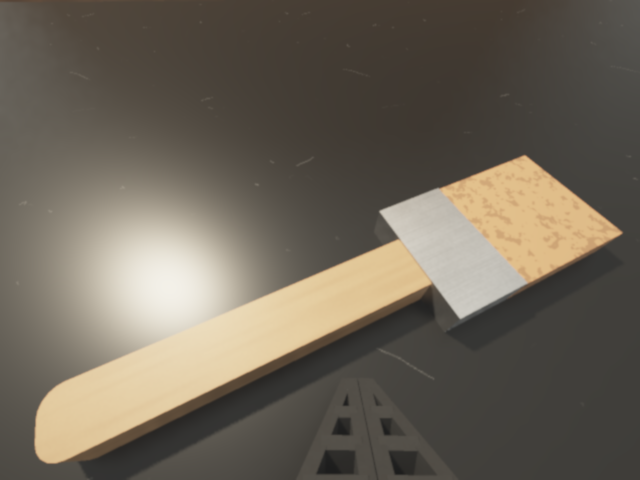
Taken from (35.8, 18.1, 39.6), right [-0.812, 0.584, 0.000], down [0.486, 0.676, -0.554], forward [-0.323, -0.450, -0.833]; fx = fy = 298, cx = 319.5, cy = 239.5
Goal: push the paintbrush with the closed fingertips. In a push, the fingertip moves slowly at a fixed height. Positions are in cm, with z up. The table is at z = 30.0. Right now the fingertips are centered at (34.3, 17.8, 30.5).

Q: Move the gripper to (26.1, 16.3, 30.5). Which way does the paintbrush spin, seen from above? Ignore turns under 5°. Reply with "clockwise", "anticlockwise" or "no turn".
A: anticlockwise
